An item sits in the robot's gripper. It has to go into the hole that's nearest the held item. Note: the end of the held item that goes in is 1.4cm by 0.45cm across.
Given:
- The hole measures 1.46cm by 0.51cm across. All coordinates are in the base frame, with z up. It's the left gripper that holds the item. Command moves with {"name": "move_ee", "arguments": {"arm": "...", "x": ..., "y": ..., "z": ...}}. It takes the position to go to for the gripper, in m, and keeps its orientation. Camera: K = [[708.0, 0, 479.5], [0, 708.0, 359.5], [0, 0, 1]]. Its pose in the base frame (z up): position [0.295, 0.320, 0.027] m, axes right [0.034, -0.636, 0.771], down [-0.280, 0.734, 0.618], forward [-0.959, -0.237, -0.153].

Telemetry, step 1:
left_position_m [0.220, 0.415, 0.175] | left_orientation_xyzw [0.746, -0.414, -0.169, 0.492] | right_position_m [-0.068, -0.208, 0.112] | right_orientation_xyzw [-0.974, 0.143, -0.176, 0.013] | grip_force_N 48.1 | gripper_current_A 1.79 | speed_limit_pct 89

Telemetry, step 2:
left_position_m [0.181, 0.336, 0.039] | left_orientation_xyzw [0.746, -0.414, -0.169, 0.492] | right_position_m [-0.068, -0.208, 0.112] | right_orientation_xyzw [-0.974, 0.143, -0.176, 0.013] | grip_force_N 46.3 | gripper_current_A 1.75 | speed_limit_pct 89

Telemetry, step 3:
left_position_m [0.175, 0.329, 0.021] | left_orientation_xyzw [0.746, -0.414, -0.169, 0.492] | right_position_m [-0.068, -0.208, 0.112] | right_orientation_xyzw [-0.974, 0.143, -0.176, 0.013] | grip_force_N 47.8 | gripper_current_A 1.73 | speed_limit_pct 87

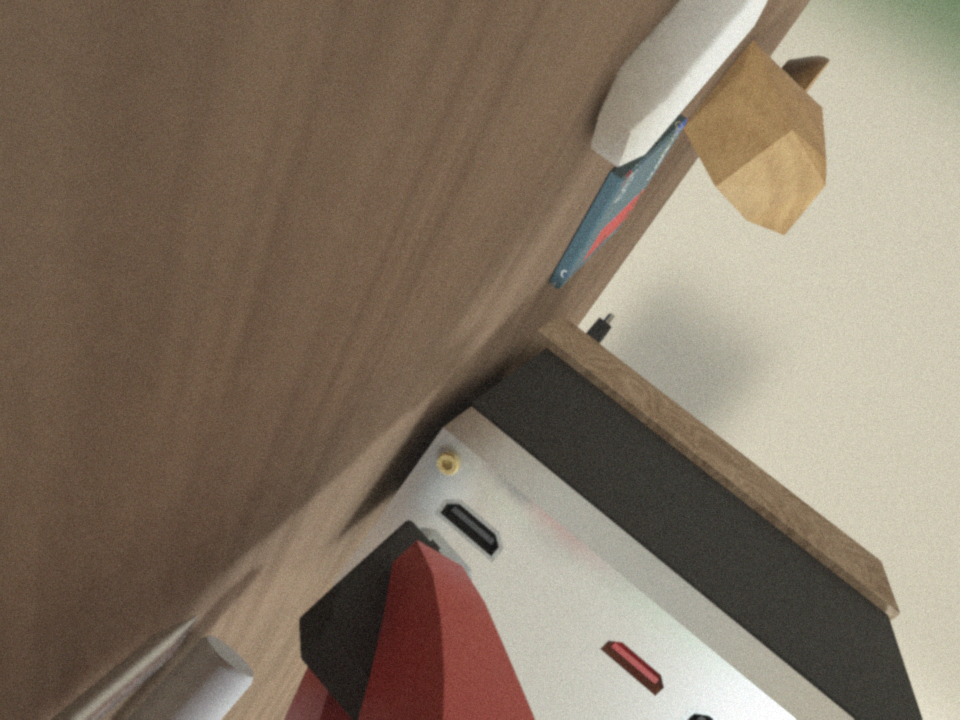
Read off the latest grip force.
47.8 N
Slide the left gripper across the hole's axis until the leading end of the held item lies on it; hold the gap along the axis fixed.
{"name": "move_ee", "arguments": {"arm": "left", "x": 0.173, "y": 0.332, "z": 0.021}}
